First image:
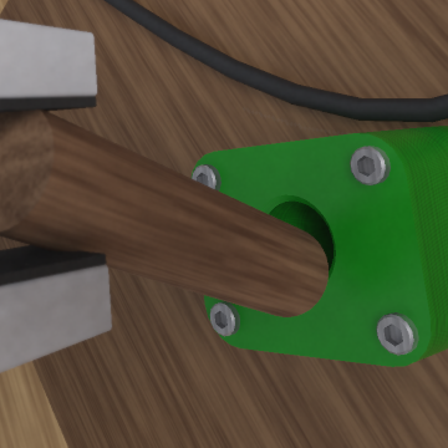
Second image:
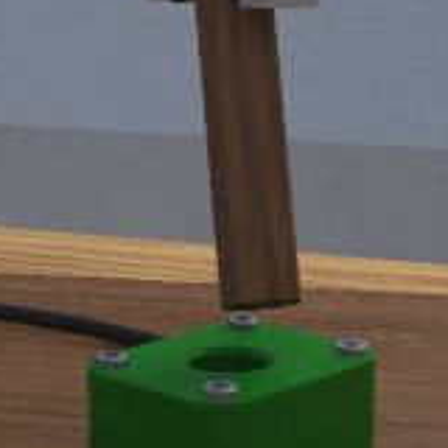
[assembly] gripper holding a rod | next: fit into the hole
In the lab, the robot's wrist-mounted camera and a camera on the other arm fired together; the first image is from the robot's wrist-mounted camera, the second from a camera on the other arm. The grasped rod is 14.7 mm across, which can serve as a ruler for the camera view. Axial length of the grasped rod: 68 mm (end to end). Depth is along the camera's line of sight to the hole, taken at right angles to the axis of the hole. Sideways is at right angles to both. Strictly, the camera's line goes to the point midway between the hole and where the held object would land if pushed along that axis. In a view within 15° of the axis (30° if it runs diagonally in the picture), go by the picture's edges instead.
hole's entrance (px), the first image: (292, 244)
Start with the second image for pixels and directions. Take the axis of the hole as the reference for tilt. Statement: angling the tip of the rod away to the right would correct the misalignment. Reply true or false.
false
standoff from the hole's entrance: 9.8 mm
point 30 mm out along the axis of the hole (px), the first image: (173, 269)
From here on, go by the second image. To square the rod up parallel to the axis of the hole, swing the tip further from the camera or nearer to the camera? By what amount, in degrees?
21° further
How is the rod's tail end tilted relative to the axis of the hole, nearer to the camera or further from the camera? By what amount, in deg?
21° further
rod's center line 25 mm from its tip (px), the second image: (249, 171)
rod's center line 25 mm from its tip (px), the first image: (207, 241)
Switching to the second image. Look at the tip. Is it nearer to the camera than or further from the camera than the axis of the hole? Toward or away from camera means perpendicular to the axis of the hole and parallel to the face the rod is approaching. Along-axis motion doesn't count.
further
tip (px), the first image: (285, 271)
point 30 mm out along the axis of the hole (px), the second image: (229, 198)
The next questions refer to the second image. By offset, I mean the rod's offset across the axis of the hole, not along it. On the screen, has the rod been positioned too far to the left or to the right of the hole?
It has been positioned too far to the right.
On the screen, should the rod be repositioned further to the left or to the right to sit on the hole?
It should be repositioned further to the left.
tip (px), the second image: (261, 305)
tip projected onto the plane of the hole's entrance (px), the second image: (260, 356)
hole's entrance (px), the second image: (228, 358)
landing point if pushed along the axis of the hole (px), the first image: (320, 262)
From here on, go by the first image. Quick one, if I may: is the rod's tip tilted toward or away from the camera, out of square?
Away
